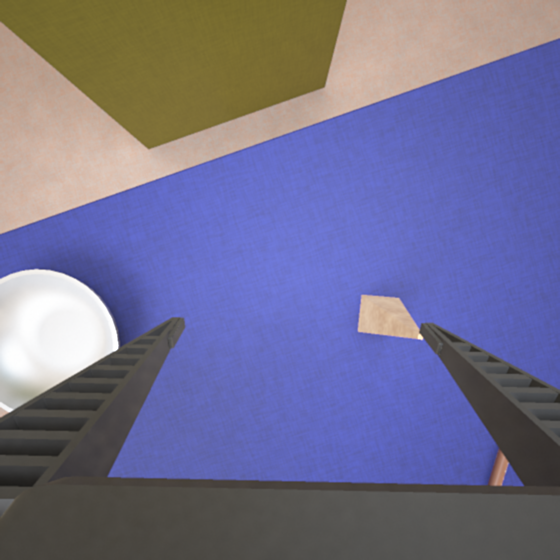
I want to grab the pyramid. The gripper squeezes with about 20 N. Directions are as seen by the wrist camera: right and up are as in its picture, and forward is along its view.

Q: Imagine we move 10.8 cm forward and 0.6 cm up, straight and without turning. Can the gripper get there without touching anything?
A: No.
